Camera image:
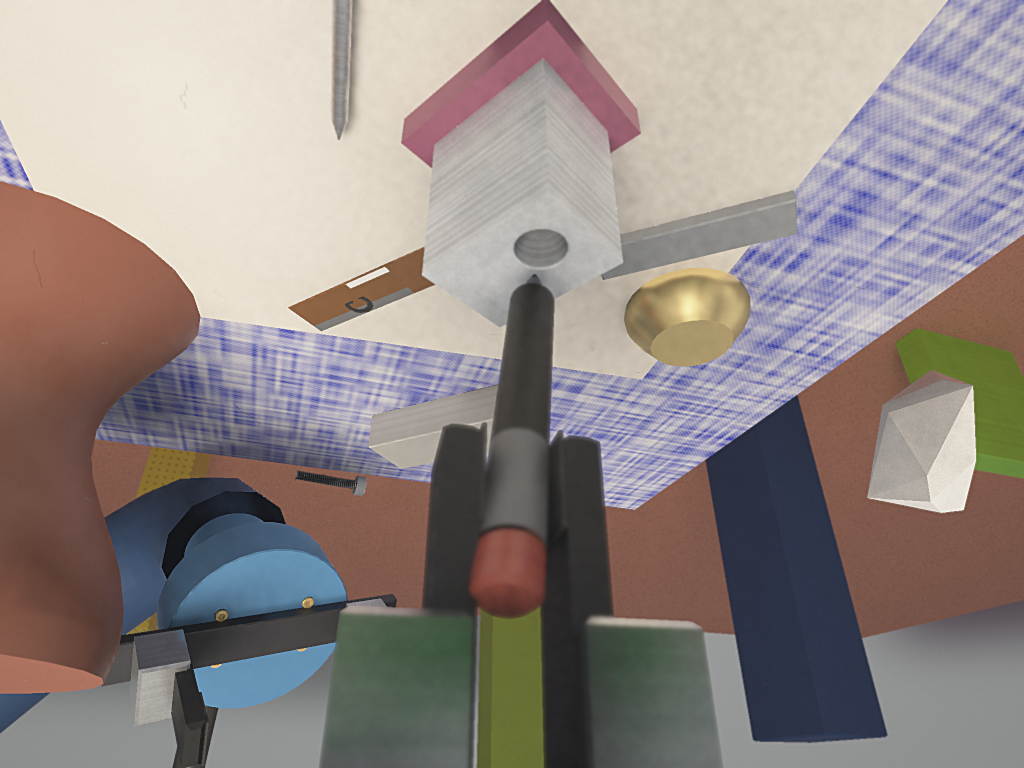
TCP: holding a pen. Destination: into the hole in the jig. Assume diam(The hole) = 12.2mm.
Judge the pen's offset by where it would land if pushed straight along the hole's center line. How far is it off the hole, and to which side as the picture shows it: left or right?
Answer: 1.6 mm to the left
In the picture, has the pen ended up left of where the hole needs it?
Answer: Yes
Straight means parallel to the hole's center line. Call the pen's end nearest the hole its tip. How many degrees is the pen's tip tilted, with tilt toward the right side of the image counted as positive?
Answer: 3°
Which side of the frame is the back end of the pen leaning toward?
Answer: Left
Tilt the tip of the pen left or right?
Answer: Left
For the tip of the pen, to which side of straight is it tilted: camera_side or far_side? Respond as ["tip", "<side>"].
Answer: ["tip", "far_side"]
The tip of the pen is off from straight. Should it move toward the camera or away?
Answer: toward
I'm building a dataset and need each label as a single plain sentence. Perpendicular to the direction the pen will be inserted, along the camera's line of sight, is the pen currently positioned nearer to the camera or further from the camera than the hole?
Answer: It is positioned further from the camera.
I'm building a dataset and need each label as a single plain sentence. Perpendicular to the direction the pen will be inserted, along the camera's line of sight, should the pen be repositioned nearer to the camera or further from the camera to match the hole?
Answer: It should be repositioned nearer to the camera.
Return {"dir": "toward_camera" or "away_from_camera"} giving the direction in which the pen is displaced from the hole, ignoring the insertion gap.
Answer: {"dir": "away_from_camera"}
